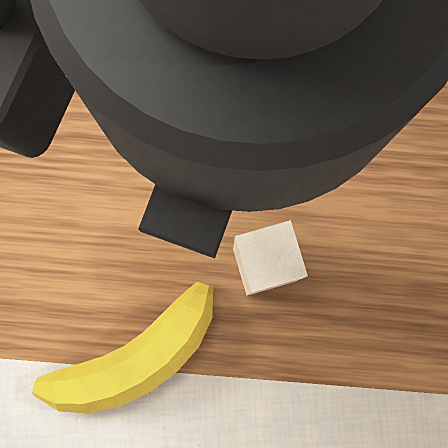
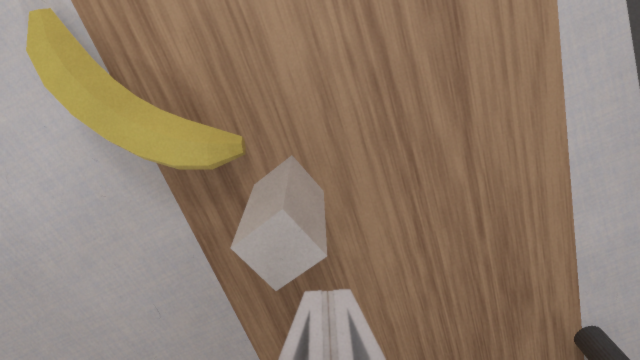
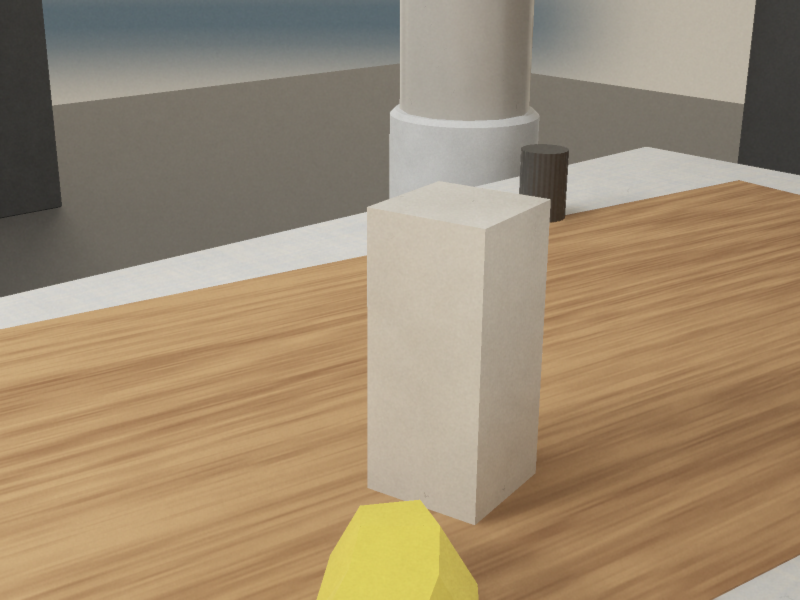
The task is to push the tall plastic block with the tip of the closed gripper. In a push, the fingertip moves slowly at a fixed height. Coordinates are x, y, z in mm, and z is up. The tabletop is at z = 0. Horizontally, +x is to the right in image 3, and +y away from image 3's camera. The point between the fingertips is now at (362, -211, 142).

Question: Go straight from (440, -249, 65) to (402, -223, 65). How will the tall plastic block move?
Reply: It starts to tip over.
